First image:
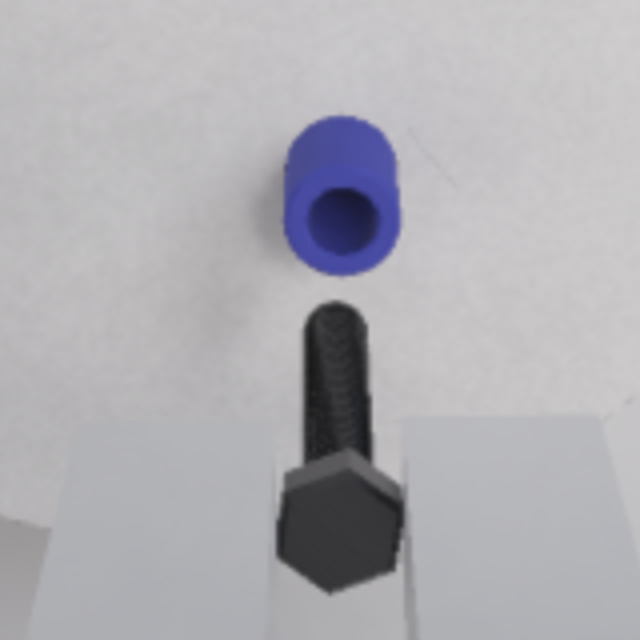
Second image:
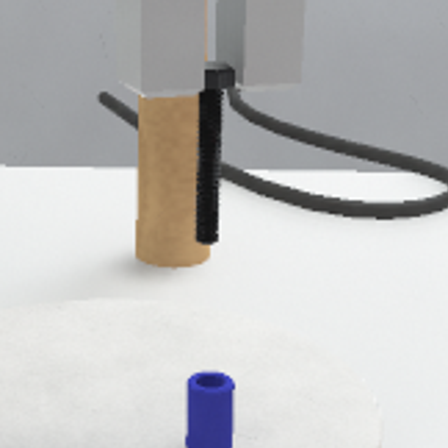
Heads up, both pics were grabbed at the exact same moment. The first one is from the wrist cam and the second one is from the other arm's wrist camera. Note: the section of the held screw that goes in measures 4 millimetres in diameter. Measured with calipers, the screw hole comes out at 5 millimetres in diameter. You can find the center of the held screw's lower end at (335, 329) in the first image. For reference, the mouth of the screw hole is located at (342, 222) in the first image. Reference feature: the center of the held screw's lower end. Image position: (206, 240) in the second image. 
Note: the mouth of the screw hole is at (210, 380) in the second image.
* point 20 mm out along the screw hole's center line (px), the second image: (212, 271)
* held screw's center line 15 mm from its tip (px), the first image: (337, 431)
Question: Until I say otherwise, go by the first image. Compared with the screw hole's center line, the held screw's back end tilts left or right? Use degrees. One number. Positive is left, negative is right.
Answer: 0
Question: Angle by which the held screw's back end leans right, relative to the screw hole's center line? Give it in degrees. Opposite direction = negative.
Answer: 0
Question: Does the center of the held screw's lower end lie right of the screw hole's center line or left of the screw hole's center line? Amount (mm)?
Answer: 1 mm left
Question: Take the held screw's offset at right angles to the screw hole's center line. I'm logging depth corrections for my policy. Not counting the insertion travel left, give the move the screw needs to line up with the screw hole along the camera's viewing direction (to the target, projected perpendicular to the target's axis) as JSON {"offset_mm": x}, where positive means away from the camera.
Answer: {"offset_mm": 1}
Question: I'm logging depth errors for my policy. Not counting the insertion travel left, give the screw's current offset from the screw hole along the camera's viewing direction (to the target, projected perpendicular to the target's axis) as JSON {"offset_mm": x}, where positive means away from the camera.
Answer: {"offset_mm": -1}
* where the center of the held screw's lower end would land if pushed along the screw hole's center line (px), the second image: (203, 378)
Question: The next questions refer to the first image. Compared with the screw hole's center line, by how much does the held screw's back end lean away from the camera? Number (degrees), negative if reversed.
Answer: 1
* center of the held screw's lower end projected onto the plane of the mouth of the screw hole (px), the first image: (333, 203)
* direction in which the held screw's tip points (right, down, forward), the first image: [0.00, -0.31, 0.95]
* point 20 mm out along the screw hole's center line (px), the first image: (344, 322)
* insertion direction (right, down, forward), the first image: [0.00, -0.28, 0.96]
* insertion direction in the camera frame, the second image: [-0.06, 0.87, 0.48]
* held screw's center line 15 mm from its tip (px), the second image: (209, 149)
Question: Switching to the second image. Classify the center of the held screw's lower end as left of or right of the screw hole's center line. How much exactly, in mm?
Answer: 1 mm left
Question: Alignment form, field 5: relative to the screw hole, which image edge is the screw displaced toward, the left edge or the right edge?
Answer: Left edge
